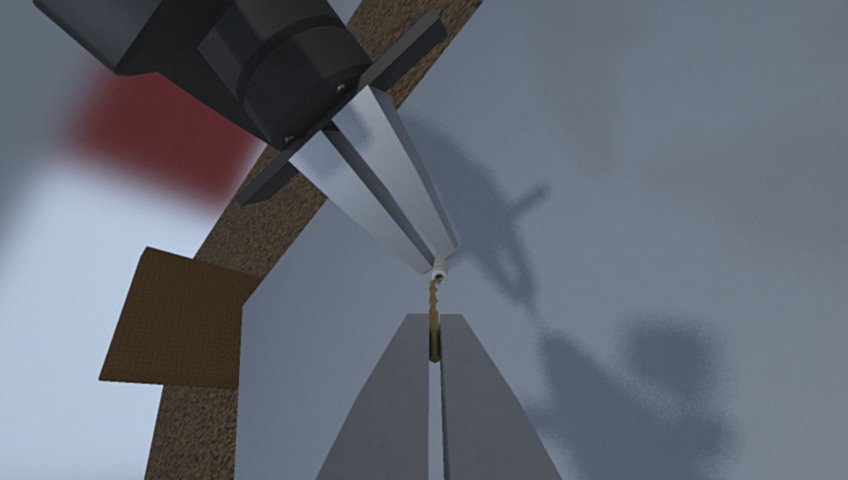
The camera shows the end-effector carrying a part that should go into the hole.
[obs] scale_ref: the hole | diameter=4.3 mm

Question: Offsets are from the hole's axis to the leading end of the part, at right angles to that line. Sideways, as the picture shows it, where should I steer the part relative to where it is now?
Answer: Further right
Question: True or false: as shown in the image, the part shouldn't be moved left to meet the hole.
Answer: True
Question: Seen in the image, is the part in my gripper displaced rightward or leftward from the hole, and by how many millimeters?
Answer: Leftward, 2.8 mm
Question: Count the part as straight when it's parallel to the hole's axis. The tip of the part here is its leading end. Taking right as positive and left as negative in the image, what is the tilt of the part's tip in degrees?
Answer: -5°
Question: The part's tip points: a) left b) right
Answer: a
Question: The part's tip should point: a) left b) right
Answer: b
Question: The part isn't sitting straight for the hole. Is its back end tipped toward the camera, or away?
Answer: Toward
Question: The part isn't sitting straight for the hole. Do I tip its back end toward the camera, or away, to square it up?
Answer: Away
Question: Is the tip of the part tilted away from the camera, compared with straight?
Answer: Yes
